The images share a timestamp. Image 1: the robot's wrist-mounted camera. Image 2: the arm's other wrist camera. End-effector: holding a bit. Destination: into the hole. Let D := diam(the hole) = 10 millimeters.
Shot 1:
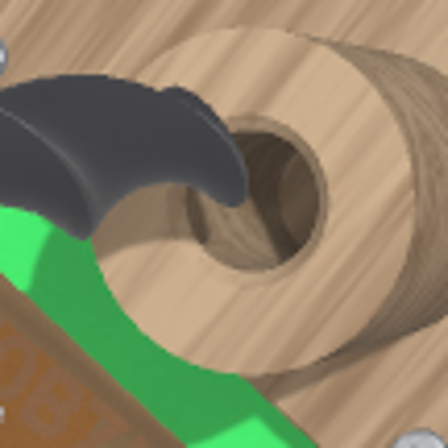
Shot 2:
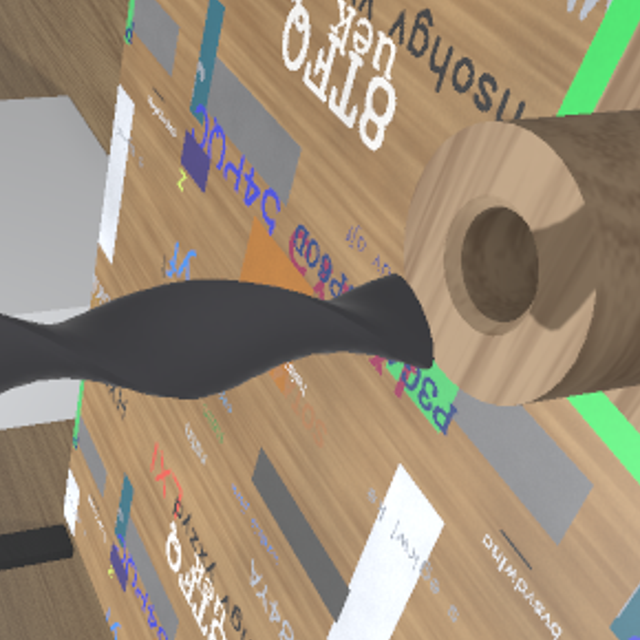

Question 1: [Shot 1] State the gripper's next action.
Swing the bit's tail end 2 deg toward the top of the picture, pivoting on its leading end. Shift the bit 3.8 mm toward the bottom of the picture. Then push it straight in.
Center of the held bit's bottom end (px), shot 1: (203, 146)
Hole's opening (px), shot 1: (246, 201)
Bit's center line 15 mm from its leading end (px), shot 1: (109, 154)
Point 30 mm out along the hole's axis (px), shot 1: (61, 209)
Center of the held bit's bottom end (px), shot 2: (409, 320)
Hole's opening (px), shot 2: (488, 266)
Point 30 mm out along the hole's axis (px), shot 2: (165, 305)
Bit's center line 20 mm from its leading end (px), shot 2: (191, 339)
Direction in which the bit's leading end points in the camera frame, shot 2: [0.96, -0.09, 0.27]
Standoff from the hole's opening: 8.2 mm
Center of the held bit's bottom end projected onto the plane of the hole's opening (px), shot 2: (491, 309)
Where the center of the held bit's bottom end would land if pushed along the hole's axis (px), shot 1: (245, 147)

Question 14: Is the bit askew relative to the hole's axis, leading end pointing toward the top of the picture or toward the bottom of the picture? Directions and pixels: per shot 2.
Down

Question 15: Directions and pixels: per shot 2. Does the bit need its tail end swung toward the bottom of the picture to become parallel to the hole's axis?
Yes
